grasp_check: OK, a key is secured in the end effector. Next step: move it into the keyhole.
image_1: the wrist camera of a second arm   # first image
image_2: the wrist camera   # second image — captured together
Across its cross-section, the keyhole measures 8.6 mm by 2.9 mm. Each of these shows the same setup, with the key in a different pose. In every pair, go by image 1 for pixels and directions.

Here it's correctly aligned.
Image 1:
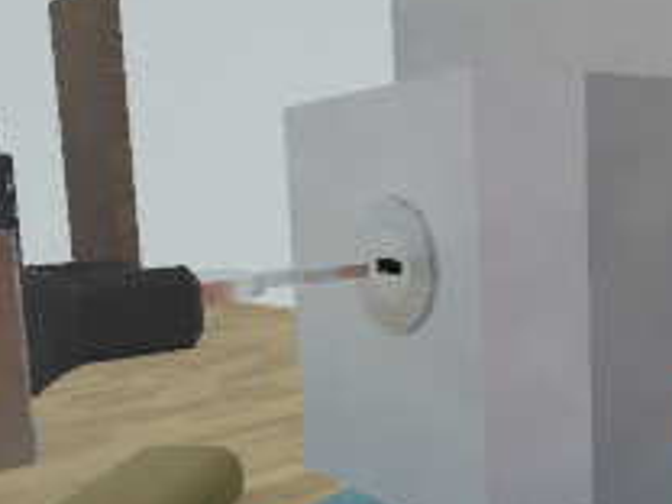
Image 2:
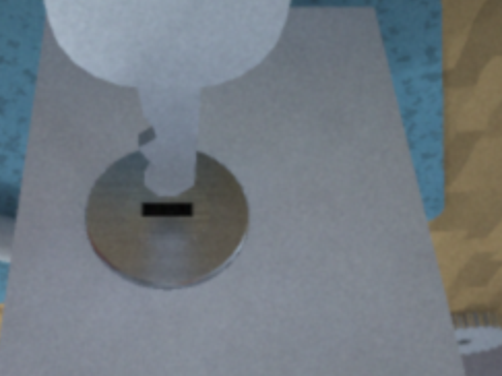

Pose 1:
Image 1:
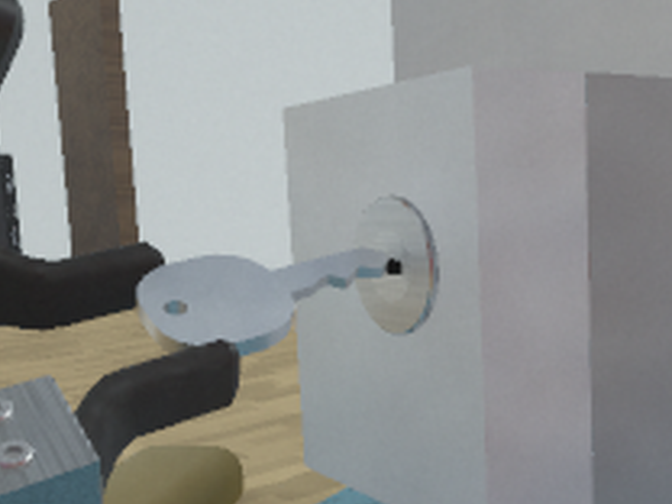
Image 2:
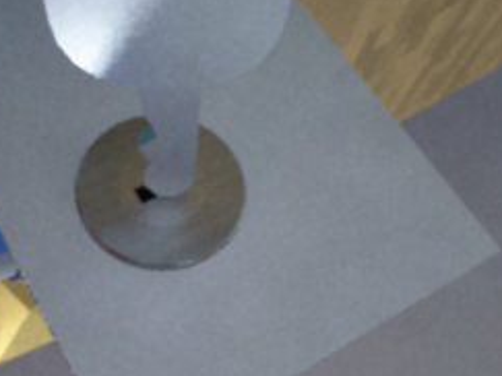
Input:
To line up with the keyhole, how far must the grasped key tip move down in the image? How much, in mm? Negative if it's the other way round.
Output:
1.4

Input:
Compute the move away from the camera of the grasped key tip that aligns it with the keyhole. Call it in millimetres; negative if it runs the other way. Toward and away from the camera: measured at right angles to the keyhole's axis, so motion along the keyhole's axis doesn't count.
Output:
0.0

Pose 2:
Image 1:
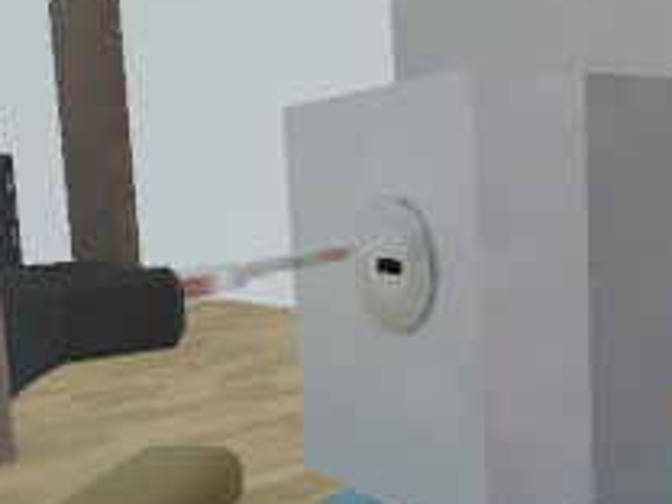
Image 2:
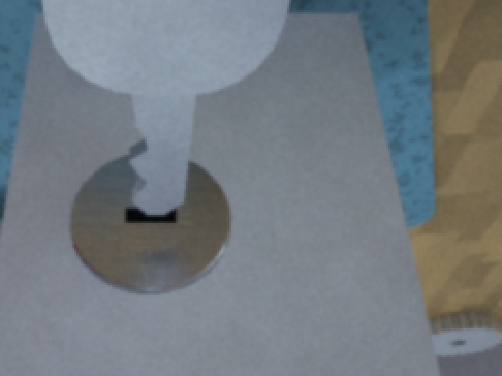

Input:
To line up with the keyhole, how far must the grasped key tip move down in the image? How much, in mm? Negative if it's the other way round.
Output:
3.7

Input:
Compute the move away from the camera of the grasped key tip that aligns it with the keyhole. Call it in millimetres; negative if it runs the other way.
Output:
-0.7

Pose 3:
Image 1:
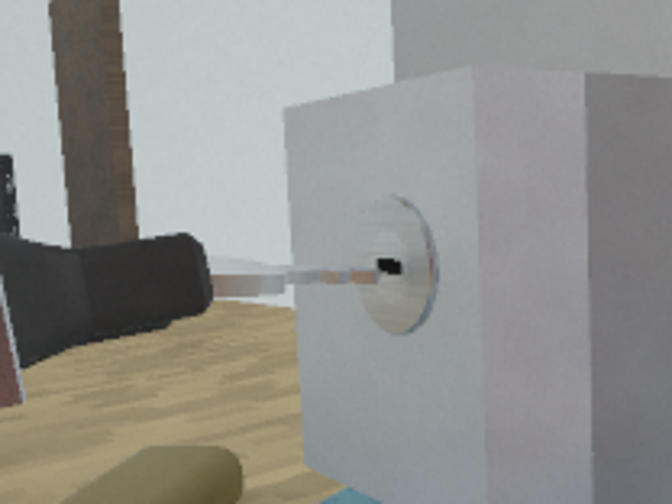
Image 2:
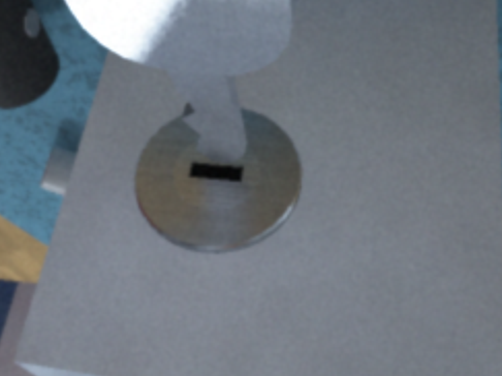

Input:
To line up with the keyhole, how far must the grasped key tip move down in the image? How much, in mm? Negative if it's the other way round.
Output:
-1.5

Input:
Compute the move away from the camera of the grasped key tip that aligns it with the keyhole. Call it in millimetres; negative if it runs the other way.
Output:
-1.0
